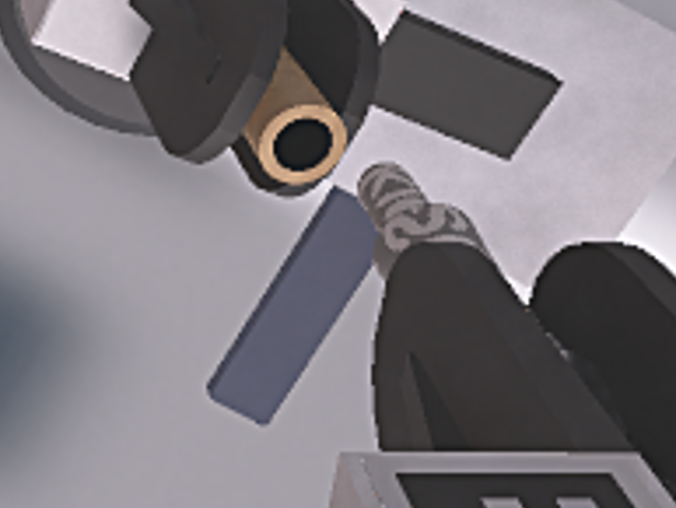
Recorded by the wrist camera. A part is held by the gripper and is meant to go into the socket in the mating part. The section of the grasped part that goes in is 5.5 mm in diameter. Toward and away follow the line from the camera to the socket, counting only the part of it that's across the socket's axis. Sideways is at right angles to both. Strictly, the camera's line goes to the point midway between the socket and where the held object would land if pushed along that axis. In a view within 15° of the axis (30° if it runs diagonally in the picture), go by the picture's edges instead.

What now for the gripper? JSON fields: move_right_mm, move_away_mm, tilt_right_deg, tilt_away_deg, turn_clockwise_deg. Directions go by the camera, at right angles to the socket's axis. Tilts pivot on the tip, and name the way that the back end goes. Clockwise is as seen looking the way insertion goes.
{"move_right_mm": -4.2, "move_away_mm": -4.9, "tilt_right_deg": 2, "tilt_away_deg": 1, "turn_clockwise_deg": 0}
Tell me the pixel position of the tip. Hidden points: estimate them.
(378, 179)
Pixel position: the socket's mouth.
(302, 144)
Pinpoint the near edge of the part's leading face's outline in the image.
(369, 166)
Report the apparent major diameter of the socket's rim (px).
61
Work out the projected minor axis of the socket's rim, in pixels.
50
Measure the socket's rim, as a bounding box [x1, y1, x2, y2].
[273, 118, 331, 170]
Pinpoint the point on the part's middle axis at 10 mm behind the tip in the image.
(410, 227)
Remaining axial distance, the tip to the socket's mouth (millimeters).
6 mm
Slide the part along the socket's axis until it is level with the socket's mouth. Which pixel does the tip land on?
(359, 154)
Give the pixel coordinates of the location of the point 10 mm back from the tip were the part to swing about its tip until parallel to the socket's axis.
(415, 227)
